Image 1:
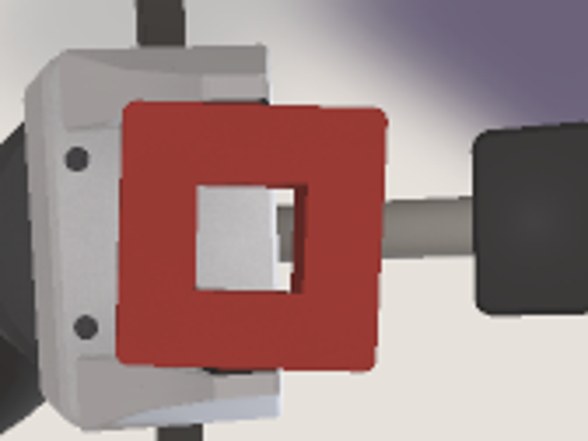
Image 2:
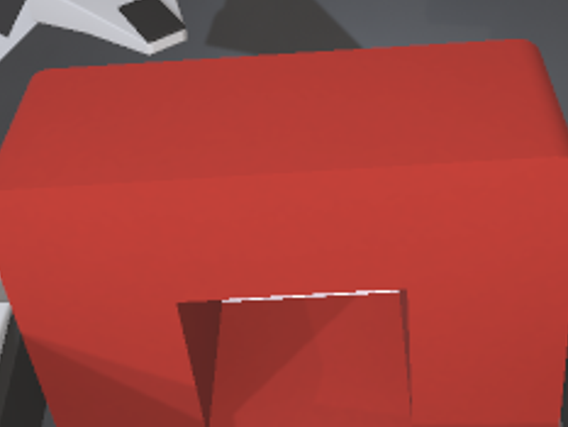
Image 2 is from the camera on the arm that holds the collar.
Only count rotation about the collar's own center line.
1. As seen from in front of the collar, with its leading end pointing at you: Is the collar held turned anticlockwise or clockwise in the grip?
clockwise
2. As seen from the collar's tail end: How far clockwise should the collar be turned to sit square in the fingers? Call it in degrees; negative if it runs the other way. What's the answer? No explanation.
+5
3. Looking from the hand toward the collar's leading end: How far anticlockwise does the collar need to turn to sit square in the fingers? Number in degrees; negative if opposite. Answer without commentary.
-5
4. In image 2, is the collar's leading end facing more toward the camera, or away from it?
away
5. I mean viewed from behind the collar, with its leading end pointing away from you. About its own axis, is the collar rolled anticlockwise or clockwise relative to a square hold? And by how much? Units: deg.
anticlockwise, 5°
